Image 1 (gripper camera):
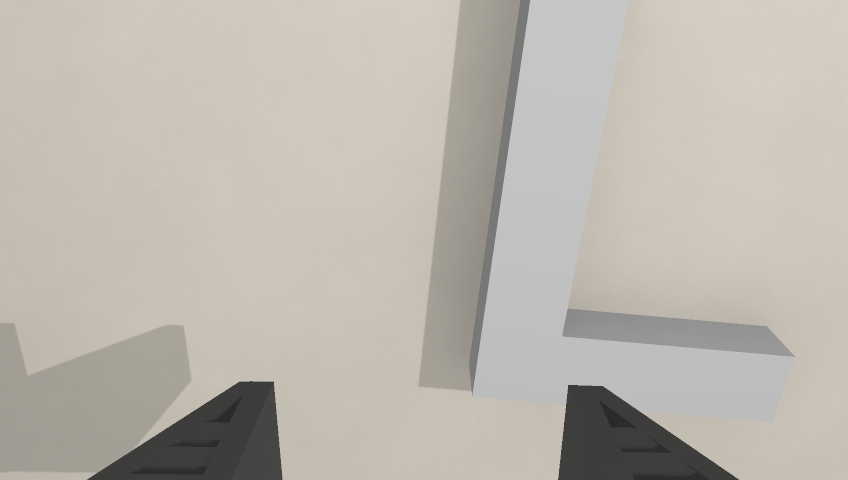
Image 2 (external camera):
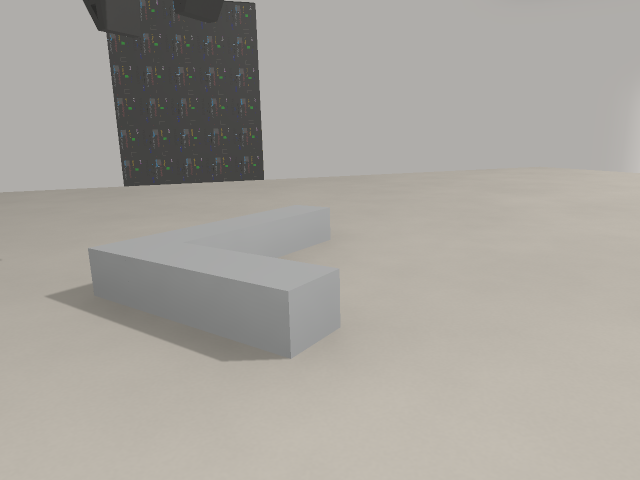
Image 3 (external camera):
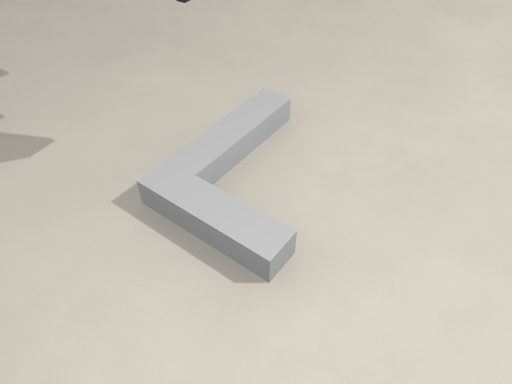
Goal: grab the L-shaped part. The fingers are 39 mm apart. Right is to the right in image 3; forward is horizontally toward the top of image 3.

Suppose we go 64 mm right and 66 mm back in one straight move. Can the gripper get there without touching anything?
Yes.
